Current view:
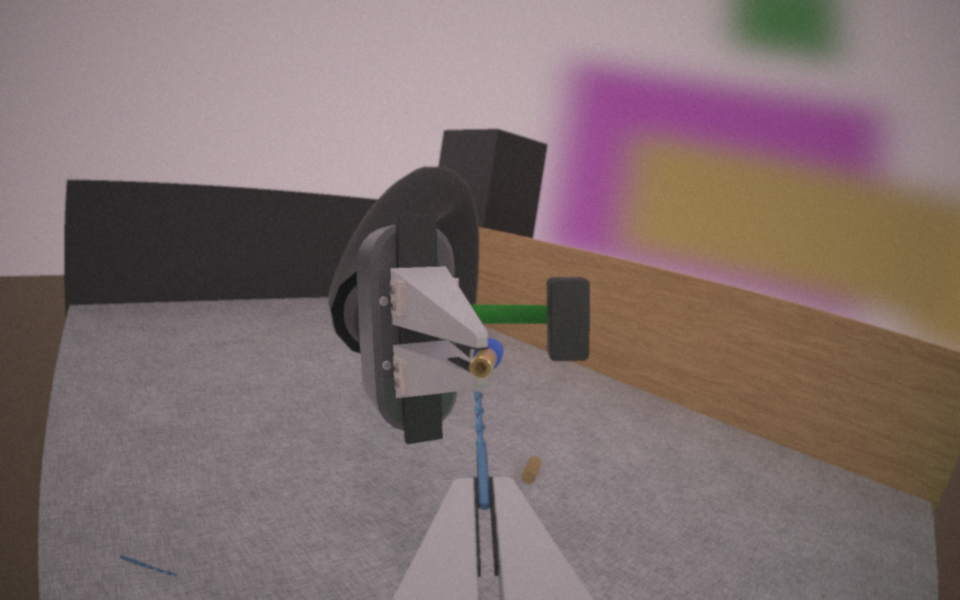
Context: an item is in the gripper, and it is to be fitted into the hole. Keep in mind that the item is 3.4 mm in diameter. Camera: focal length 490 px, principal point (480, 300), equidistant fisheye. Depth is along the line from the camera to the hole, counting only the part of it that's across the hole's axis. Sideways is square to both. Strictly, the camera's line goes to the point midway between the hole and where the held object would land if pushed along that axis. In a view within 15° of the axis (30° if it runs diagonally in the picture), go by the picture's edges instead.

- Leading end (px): (478, 393)
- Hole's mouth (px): (480, 367)
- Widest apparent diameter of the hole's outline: 12 px
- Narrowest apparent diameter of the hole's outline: 12 px
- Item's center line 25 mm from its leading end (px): (481, 441)
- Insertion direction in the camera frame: [0.16, -0.14, 0.98]
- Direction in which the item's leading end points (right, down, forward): [-0.03, -0.45, 0.89]
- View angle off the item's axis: 38°
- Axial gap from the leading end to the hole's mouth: 7.2 mm
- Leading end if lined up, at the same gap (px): (477, 373)
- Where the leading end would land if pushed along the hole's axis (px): (481, 386)

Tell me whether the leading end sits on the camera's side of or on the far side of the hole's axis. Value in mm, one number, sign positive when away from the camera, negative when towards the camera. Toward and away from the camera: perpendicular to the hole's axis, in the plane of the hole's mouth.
6.2

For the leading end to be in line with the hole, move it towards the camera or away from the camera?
Towards

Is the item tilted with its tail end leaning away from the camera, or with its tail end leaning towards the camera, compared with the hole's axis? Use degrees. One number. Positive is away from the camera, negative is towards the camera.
12

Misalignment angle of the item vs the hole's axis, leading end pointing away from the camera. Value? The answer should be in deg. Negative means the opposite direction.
-12

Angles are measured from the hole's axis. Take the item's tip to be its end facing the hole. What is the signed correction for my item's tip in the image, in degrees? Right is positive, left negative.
18°

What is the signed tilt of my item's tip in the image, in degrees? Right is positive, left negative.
-18°
